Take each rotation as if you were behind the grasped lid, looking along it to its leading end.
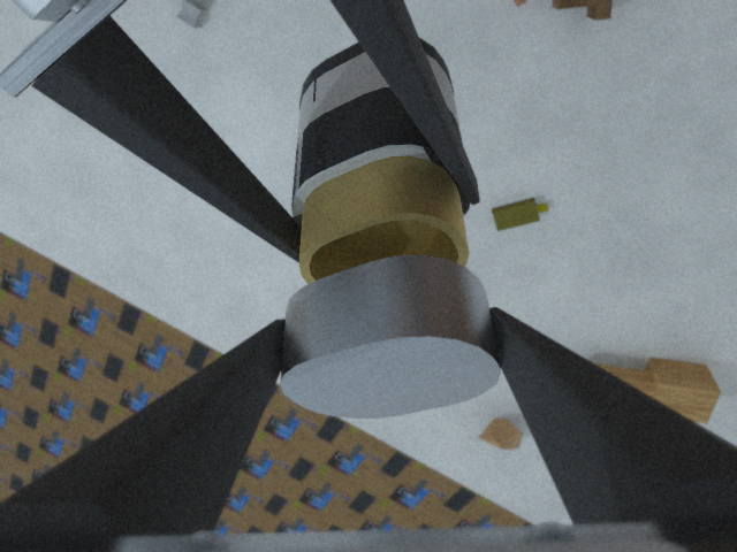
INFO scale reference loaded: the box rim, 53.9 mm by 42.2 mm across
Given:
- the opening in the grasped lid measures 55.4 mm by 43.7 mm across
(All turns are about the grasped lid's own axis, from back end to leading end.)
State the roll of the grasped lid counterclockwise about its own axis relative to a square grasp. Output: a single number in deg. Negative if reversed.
24
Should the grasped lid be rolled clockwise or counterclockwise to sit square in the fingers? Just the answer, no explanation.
Clockwise
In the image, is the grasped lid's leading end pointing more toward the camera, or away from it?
Away
